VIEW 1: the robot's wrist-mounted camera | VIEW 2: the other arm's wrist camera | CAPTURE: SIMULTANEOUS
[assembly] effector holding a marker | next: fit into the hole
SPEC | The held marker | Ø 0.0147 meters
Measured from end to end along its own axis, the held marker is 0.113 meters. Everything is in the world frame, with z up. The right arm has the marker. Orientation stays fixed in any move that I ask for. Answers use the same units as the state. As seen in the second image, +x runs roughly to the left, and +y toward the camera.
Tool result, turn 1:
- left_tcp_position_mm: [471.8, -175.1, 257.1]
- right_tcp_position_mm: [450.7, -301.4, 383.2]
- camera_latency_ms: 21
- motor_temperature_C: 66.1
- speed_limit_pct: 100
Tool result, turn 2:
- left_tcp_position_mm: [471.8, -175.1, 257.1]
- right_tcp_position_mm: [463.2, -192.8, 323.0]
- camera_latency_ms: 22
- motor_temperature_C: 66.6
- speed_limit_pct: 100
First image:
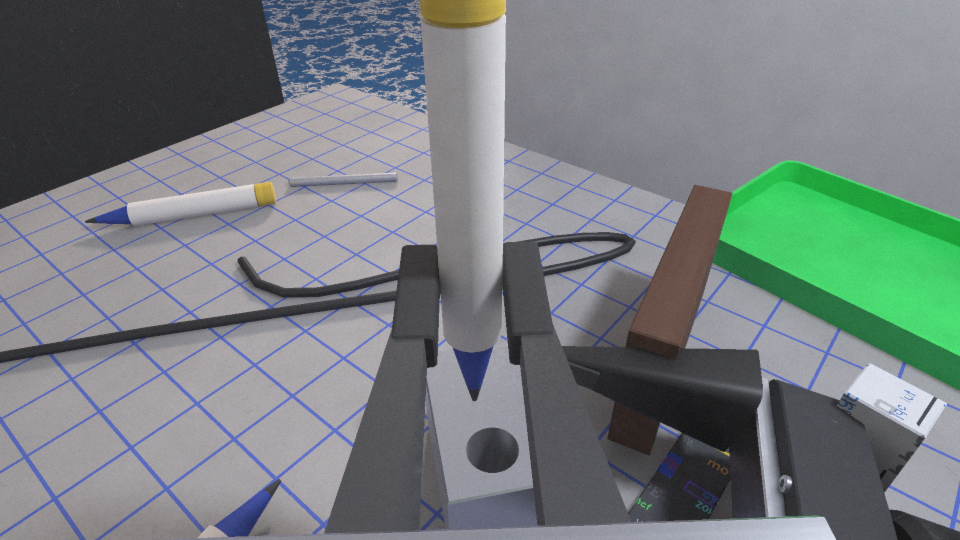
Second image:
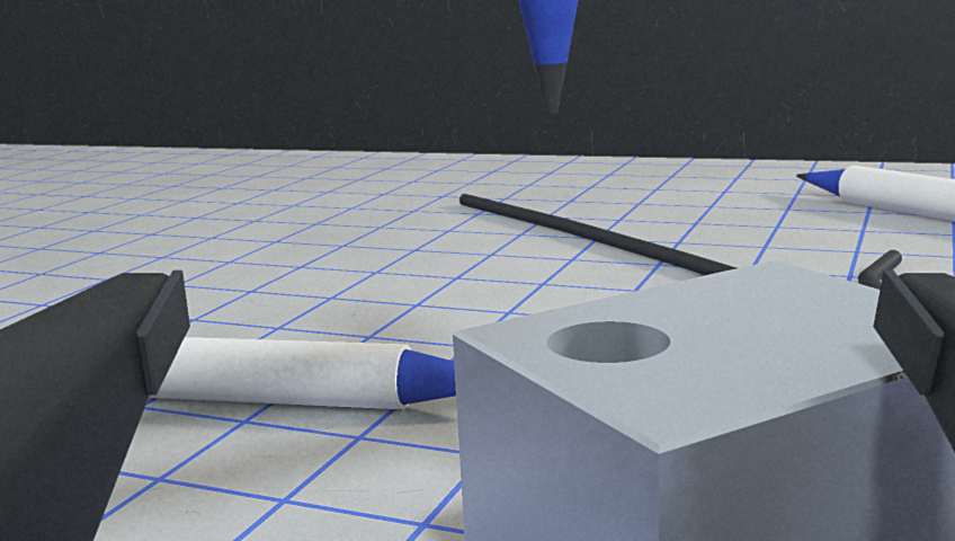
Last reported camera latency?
22 ms
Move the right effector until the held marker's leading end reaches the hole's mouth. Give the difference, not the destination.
[-6.7, 3.0, -31.2]
